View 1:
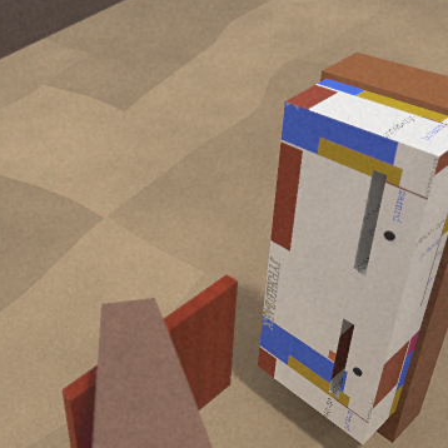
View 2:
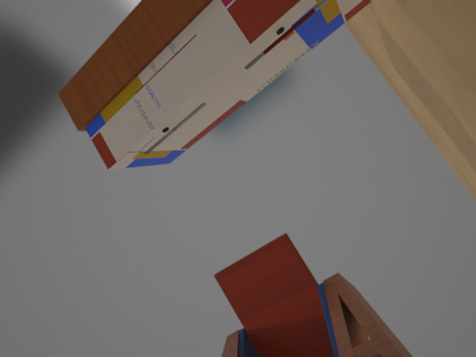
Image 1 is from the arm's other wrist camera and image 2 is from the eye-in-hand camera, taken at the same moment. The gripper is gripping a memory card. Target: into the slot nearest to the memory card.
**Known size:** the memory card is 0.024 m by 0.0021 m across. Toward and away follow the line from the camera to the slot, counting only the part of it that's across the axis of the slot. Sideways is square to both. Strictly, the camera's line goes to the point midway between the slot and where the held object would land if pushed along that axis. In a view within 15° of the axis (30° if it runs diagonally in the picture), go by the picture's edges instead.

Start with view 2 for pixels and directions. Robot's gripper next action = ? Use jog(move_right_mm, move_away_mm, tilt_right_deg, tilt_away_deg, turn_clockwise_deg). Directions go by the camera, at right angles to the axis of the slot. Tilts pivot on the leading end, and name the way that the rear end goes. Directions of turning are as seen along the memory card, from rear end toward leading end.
jog(0.1, -0.1, 0, 0, 0)
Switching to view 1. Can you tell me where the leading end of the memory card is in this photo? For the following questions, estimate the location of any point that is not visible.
(229, 331)
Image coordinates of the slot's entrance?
(369, 225)
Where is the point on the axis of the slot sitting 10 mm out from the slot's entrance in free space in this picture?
(338, 248)
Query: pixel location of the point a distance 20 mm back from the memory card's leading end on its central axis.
(138, 401)
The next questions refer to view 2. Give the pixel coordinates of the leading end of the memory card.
(248, 254)
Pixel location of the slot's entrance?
(173, 129)
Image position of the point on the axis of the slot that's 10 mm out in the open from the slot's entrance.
(191, 159)
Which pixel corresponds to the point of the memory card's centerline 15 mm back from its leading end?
(278, 305)
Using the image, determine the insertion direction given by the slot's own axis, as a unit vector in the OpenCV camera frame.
[-0.52, -0.84, 0.14]
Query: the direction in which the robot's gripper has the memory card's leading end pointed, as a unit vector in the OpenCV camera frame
[-0.52, -0.84, 0.14]
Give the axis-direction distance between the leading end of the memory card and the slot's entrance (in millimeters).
40.0
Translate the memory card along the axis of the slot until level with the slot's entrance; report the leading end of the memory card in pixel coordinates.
(173, 130)
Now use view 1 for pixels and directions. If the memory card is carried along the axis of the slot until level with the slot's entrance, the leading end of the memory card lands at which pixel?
(368, 224)
